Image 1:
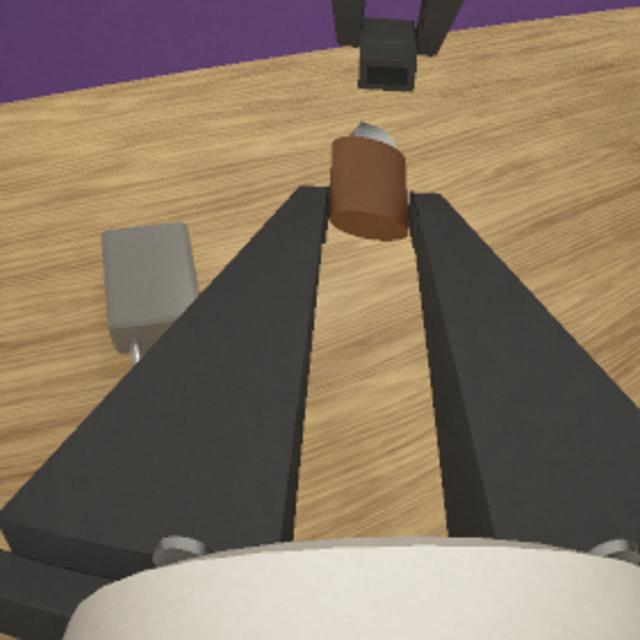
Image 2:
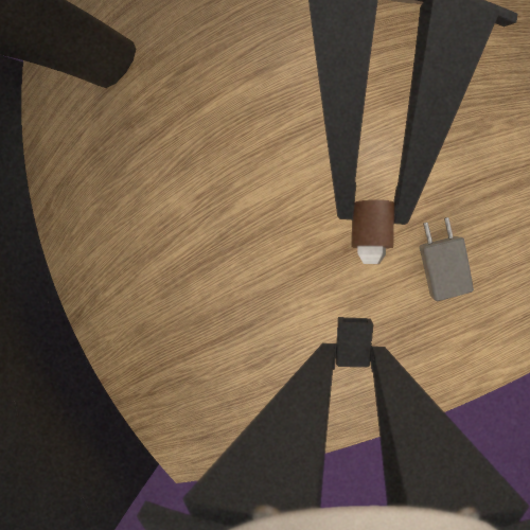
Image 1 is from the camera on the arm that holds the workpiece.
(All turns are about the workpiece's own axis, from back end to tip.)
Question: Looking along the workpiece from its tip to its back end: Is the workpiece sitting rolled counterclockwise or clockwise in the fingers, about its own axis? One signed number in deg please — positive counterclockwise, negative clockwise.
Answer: 25.0
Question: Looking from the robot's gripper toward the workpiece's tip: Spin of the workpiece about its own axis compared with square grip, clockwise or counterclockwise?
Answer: clockwise
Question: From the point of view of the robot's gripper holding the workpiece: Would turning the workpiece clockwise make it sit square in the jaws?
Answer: no
